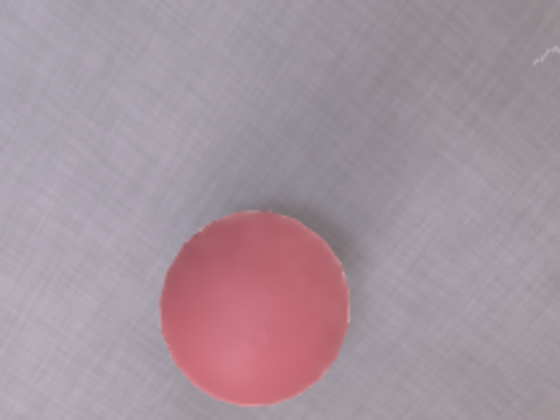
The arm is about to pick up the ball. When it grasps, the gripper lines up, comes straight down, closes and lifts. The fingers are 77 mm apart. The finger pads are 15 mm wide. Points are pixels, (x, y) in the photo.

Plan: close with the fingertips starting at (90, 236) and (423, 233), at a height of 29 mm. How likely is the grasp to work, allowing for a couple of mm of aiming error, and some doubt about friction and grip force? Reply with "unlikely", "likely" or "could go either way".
could go either way
